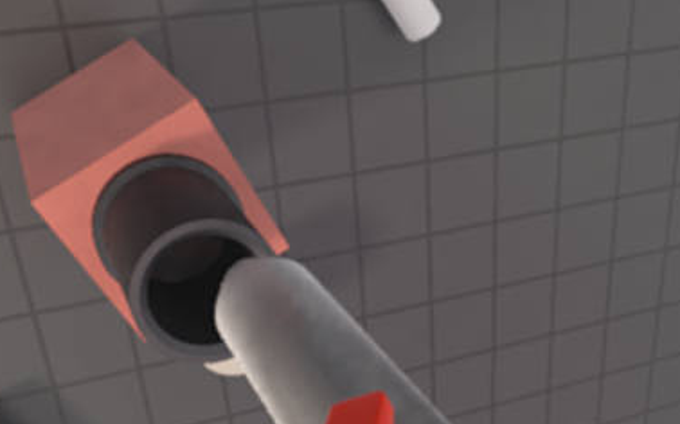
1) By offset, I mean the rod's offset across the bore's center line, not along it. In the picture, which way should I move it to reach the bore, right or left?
left
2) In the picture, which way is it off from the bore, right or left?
right
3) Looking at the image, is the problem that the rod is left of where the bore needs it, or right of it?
It's right of it.
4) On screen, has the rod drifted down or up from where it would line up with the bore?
Up
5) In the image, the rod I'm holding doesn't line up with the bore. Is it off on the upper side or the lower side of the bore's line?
upper
